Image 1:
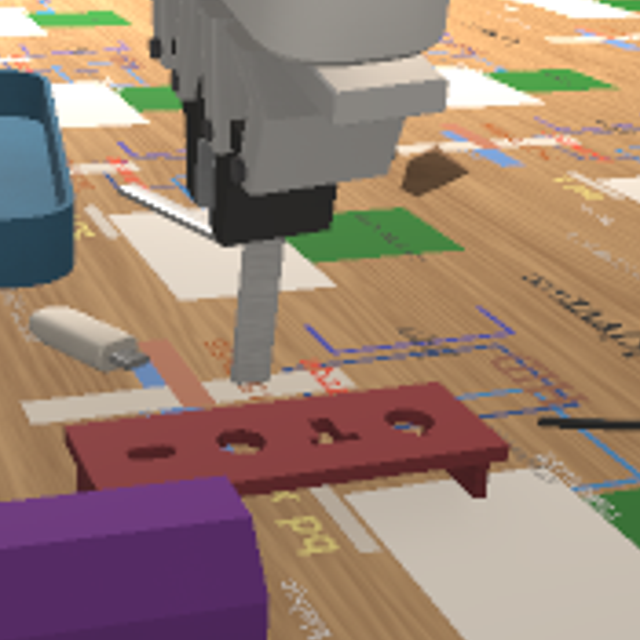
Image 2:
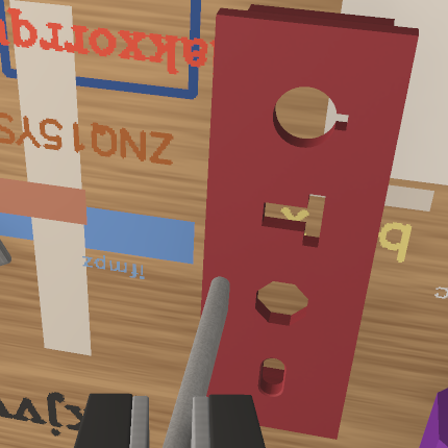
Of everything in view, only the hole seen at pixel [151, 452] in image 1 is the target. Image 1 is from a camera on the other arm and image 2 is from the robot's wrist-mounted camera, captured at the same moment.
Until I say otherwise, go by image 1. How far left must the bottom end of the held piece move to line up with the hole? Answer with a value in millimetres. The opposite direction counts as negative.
+19.6
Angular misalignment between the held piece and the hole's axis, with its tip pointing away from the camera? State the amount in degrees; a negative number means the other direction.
+1
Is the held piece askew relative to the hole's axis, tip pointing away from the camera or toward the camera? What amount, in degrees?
Away, 1 deg
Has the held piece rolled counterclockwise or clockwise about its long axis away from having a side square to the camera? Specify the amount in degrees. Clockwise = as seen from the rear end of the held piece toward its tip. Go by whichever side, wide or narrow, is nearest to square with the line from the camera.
Unclear from this view: probably between 2 deg counterclockwise and 43 deg counterclockwise. I'd look again from closer, or from another side.
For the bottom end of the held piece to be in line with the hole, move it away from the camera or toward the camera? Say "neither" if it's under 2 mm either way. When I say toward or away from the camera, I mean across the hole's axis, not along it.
Toward
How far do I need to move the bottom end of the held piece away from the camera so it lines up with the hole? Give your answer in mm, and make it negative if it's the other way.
-18.7
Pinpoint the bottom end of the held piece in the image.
[249, 380]
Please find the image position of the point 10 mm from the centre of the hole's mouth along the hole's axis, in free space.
[152, 408]
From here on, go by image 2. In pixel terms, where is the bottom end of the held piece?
[219, 295]
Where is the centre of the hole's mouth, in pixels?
[271, 377]
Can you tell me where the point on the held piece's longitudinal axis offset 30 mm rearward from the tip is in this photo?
[190, 402]
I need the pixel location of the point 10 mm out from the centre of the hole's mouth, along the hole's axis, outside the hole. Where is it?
[265, 410]
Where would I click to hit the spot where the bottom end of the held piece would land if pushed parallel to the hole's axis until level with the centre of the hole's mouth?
[227, 271]
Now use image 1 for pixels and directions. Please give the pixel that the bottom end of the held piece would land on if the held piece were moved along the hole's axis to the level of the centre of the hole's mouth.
[247, 414]
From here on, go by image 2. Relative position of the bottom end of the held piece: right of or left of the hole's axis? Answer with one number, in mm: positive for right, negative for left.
-13.9
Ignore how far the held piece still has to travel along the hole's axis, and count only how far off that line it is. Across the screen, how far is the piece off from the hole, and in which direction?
13.9 mm to the left
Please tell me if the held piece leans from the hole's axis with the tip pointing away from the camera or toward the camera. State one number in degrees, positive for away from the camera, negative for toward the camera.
+2
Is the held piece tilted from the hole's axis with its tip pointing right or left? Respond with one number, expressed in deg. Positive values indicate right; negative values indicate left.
-2
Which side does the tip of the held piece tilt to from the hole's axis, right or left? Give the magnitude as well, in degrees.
Left, 2 deg
